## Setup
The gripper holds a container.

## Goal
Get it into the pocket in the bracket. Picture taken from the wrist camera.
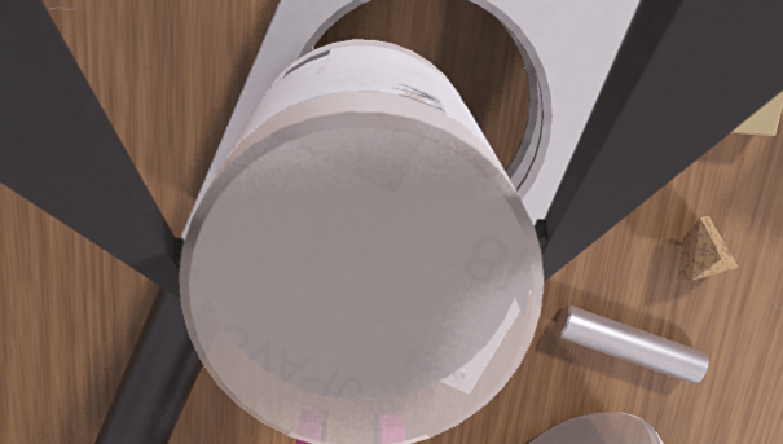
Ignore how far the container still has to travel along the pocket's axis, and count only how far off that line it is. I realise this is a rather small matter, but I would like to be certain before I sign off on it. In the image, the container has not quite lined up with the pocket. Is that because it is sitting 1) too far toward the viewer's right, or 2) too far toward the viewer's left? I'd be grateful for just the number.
2

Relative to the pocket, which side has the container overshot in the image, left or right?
Left

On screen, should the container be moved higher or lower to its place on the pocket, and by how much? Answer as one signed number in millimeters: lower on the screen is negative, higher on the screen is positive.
+7.5 mm
